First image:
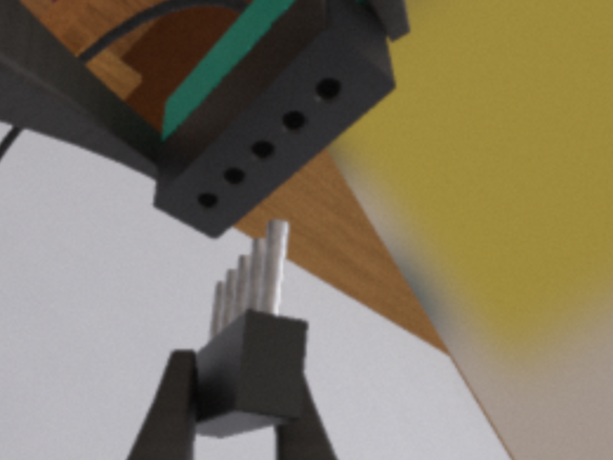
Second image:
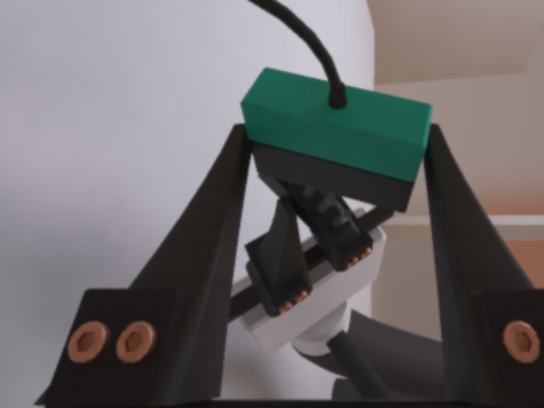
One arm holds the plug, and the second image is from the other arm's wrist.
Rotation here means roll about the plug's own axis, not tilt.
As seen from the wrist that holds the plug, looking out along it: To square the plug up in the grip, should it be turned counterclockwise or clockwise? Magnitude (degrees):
counterclockwise, 17°

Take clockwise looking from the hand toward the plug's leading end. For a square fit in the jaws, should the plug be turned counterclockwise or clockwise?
counterclockwise

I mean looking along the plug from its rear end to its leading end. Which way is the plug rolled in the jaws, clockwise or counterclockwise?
clockwise

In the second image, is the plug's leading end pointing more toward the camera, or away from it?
toward
